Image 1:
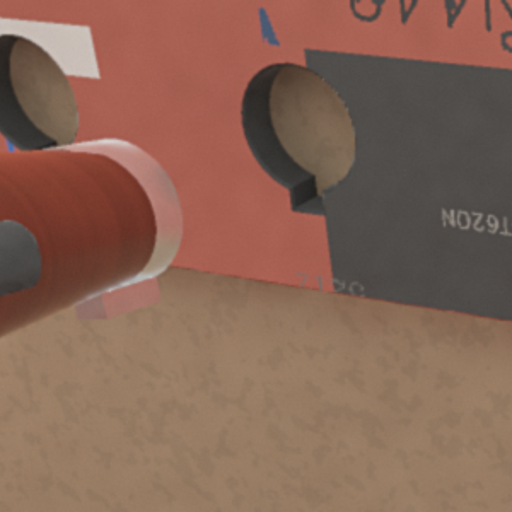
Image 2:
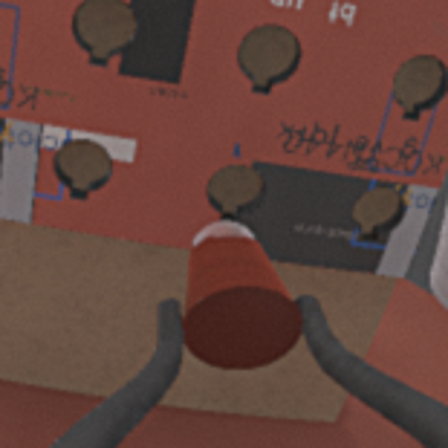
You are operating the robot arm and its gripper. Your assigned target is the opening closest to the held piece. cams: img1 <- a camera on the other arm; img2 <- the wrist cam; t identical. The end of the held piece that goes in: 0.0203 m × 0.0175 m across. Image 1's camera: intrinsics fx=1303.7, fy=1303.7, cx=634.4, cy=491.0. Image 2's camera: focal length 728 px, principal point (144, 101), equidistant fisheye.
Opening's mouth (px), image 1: (297, 130)
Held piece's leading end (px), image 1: (127, 210)
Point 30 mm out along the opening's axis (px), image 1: (161, 194)
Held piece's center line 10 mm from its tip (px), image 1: (69, 223)
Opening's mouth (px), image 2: (236, 191)
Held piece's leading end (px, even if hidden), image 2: (223, 249)
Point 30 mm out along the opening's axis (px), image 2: (244, 243)
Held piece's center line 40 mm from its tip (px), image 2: (241, 323)
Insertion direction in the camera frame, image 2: [0.03, -0.38, 0.93]
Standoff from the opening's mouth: 30.4 mm
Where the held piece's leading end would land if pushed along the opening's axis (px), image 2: (217, 195)
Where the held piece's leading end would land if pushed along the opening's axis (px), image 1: (268, 144)

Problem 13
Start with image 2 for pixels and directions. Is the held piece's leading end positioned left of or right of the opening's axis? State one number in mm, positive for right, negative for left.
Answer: -5.9

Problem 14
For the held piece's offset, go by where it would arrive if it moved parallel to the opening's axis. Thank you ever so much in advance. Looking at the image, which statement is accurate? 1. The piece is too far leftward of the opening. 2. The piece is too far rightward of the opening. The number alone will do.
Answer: 1

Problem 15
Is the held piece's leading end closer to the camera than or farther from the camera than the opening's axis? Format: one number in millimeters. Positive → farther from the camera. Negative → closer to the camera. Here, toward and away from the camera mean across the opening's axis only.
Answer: 0.6

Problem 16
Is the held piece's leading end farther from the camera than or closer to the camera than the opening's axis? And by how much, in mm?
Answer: Farther, 0.6 mm

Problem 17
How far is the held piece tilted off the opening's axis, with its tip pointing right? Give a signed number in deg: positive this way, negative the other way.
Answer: -3

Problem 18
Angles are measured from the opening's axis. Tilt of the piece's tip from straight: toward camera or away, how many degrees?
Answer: Away, 8°

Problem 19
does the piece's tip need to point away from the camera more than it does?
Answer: no

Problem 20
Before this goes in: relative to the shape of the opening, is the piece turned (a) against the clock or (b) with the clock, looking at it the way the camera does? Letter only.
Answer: a

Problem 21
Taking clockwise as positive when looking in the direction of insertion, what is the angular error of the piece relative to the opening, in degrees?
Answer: -10°
